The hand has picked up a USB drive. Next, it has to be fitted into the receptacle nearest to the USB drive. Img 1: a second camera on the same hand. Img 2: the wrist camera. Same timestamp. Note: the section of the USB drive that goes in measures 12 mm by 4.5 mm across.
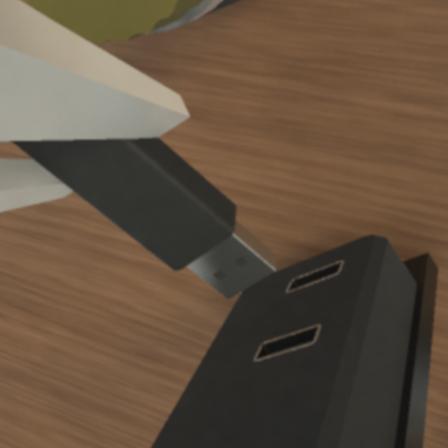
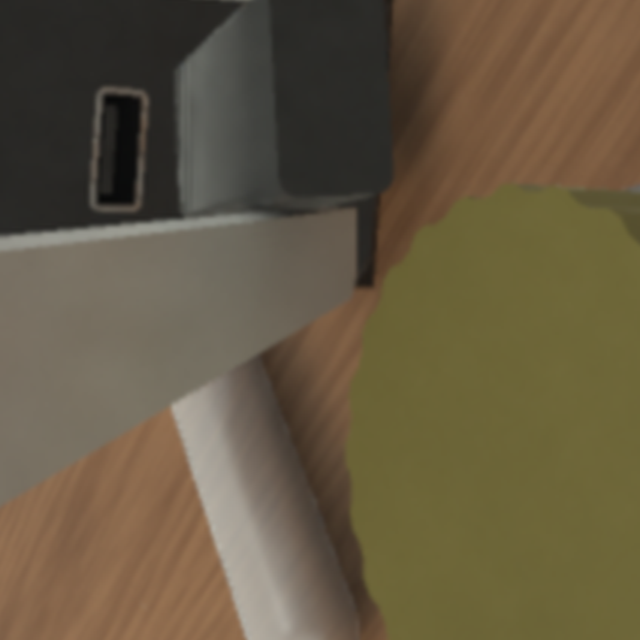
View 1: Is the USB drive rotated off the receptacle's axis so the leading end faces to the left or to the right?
right
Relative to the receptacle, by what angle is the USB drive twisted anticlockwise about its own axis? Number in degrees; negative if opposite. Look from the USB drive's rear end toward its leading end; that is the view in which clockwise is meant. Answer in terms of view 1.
+5
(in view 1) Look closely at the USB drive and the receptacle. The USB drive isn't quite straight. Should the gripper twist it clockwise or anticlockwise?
clockwise
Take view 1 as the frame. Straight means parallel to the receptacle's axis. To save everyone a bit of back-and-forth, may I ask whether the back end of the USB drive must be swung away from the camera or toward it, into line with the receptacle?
Away
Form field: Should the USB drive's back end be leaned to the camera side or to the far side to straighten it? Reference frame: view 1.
The back end should be leaned 13° to the far side.
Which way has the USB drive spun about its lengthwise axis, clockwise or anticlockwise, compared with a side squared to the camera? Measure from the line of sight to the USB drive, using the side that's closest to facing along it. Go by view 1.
clockwise
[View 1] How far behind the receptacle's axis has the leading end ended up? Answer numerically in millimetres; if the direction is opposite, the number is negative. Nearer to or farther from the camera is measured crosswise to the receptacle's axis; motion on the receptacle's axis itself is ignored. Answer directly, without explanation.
+2.3
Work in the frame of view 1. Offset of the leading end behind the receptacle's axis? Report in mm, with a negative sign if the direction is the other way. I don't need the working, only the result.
+2.3
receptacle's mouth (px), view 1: [286, 343]
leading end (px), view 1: [252, 277]
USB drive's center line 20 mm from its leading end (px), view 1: [174, 213]
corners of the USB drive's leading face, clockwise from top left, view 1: [229, 283], [276, 254], [276, 271], [228, 300]
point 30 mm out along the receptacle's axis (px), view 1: [197, 209]
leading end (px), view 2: [198, 154]
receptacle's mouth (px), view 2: [119, 150]
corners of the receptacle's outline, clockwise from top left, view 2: [101, 91], [143, 95], [136, 207], [93, 205]
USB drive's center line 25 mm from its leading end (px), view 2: [250, 126]
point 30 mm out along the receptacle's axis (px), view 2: [261, 158]
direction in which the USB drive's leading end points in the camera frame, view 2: [-0.32, 0.09, 0.94]
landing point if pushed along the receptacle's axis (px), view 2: [141, 150]
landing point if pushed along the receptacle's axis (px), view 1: [290, 334]
